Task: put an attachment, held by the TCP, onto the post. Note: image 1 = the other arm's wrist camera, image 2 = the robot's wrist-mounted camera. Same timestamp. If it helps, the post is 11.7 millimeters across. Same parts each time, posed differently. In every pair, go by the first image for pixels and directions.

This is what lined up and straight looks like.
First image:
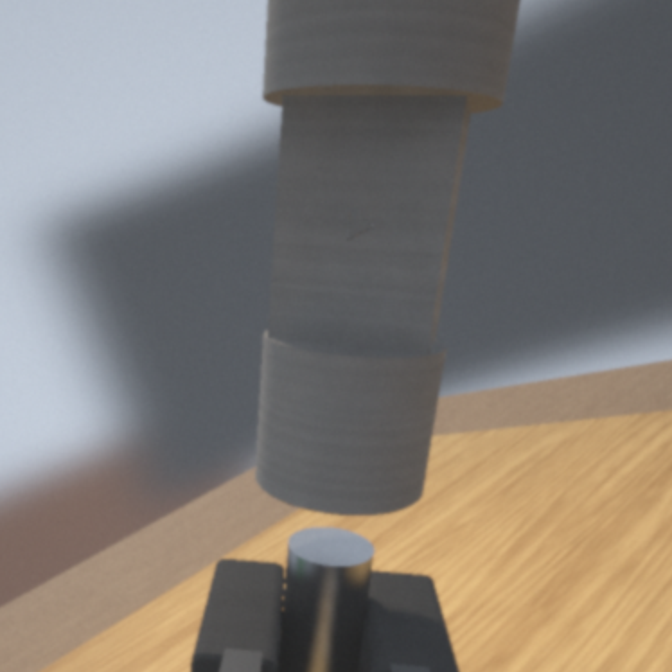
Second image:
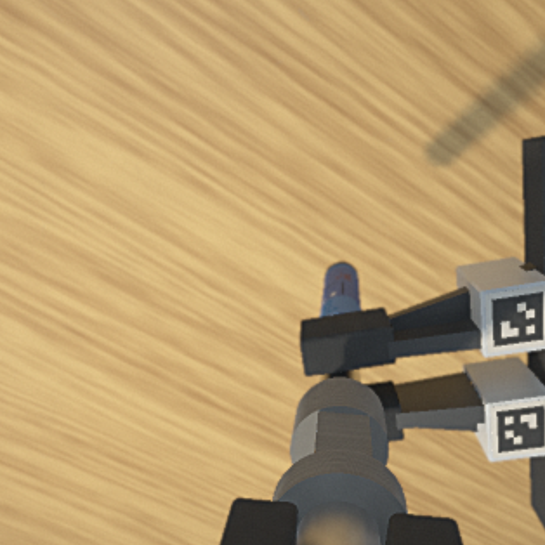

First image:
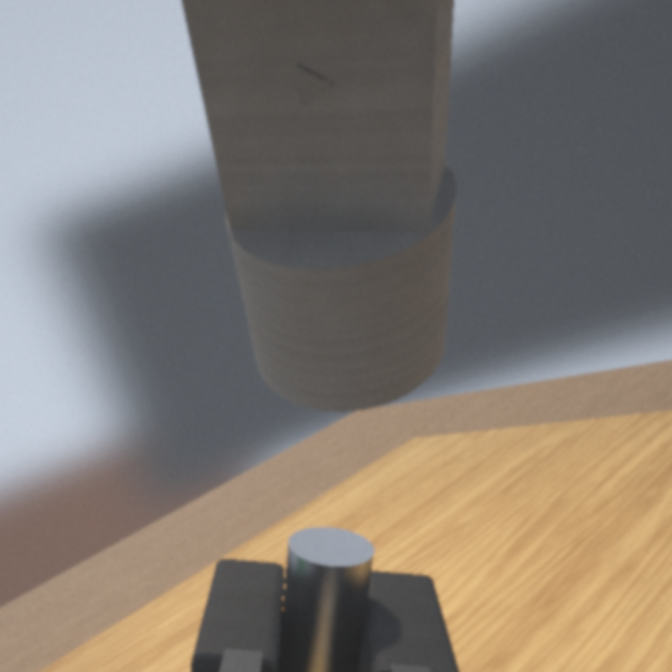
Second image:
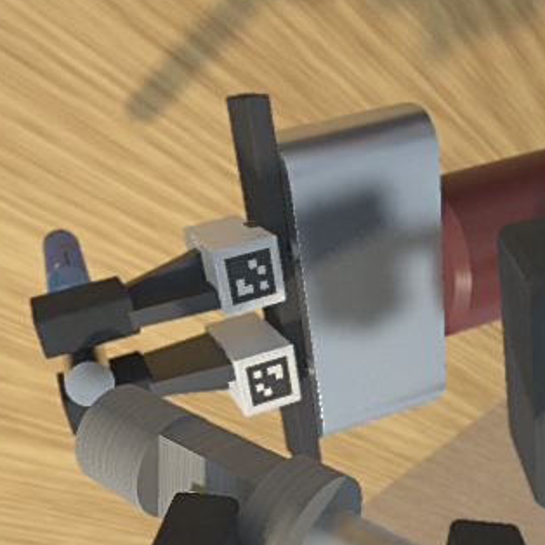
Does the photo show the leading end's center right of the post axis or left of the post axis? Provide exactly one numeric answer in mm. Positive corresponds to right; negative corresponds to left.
-0.6

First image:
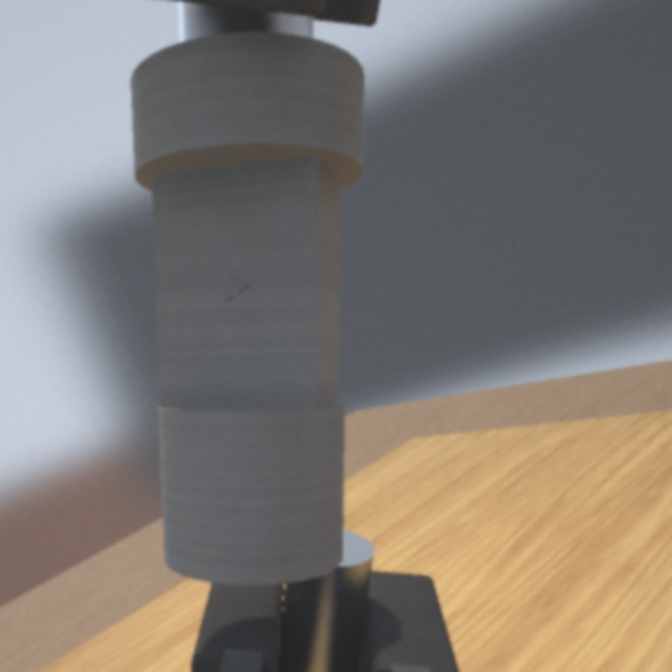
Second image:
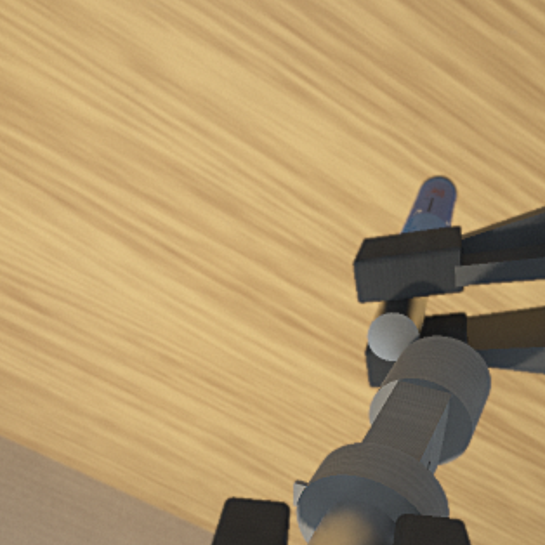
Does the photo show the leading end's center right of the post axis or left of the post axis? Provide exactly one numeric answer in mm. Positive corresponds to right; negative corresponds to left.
-9.8

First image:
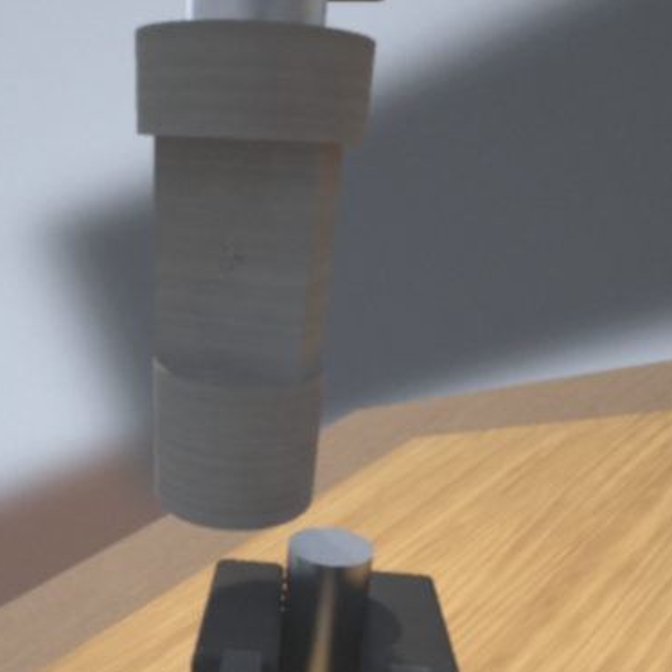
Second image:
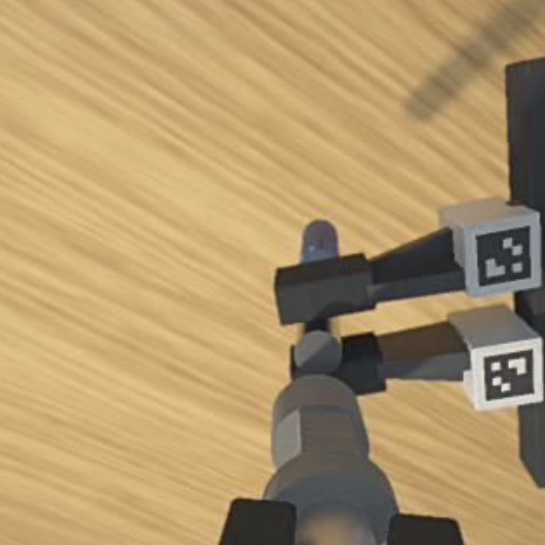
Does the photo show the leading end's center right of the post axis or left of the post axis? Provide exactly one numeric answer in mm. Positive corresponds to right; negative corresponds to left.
-13.9

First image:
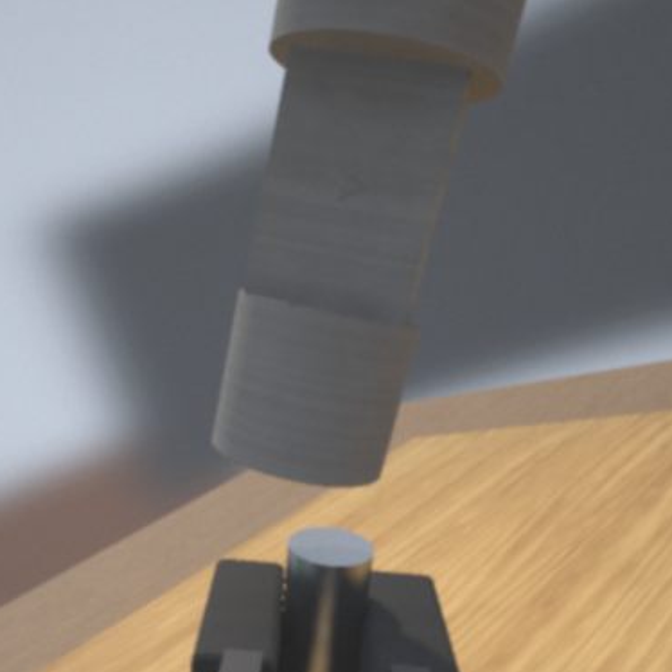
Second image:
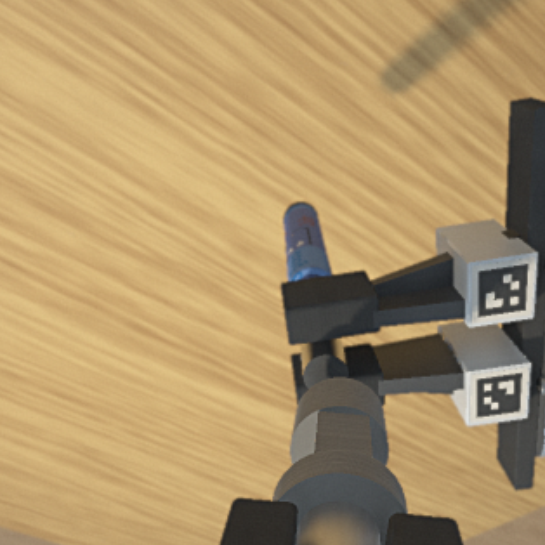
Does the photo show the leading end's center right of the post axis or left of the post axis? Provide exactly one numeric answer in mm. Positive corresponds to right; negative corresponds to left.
-5.7
